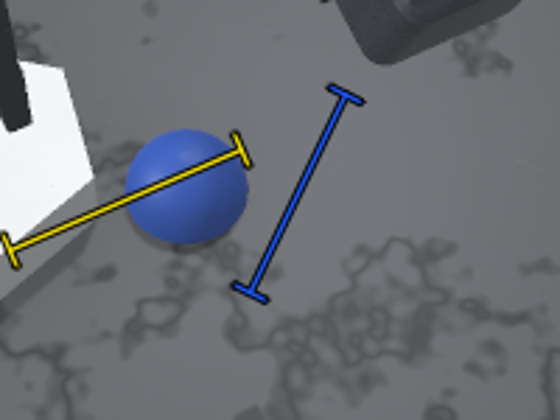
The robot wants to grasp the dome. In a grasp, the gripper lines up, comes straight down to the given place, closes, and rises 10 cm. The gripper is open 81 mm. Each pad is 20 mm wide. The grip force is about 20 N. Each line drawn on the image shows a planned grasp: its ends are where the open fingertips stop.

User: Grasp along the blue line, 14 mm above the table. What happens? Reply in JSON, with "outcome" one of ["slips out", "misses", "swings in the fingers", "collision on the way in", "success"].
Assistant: {"outcome": "misses"}
